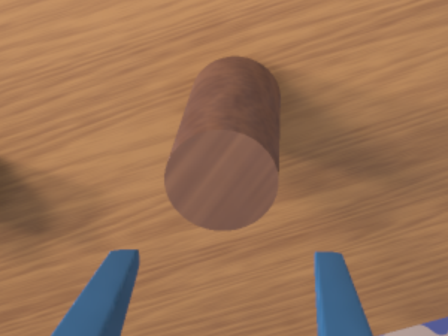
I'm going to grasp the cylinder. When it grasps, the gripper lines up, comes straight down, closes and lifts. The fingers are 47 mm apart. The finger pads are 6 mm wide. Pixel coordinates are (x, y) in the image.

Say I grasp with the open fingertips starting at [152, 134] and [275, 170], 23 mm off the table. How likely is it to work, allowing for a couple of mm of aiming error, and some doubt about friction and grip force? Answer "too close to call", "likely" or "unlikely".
too close to call
